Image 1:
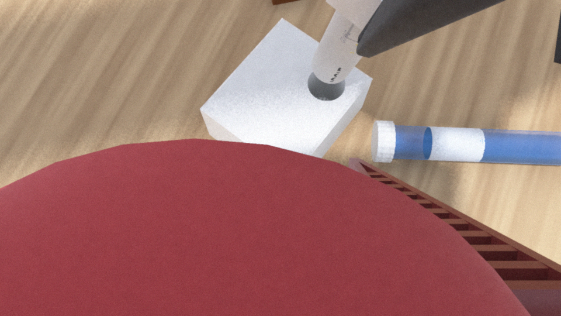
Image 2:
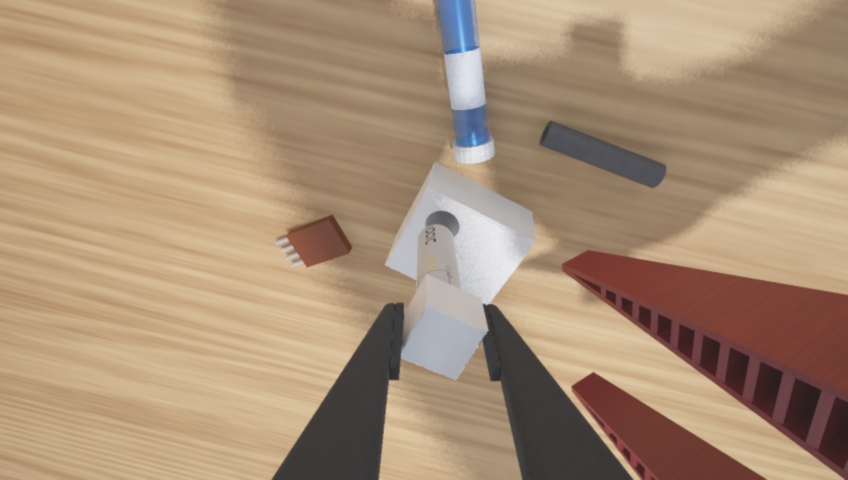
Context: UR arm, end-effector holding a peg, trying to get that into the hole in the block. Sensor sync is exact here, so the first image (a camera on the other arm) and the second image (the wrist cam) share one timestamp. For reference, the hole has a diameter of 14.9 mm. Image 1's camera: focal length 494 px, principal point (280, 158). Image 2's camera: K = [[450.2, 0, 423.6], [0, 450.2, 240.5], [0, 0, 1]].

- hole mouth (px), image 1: (326, 83)
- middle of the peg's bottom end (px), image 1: (330, 64)
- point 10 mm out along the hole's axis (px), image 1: (328, 71)
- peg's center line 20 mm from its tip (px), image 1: (343, 44)
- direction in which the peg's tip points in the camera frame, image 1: [-0.11, 0.15, 0.98]
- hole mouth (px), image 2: (442, 226)
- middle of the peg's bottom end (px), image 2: (435, 241)
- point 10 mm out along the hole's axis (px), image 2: (439, 238)
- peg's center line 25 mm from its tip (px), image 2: (437, 269)
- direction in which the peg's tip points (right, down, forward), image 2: [0.00, -0.39, 0.92]
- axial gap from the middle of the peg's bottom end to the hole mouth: 13.2 mm
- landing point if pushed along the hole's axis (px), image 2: (439, 225)
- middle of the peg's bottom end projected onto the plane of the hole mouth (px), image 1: (327, 81)
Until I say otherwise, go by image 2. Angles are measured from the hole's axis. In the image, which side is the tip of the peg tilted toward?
Left
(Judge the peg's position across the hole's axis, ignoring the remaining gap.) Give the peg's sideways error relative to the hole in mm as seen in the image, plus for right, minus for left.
-1.2 mm
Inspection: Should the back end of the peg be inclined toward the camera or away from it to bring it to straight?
The back end should be inclined 10° away from the camera.
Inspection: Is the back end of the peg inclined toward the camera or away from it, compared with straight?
The back end is inclined 10° toward the camera.
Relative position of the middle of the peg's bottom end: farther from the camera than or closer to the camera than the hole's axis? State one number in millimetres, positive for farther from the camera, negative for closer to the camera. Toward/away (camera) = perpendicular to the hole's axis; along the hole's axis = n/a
-0.1
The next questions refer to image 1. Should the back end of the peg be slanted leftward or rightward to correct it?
It should be slanted leftward.
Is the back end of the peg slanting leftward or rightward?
It slants rightward.
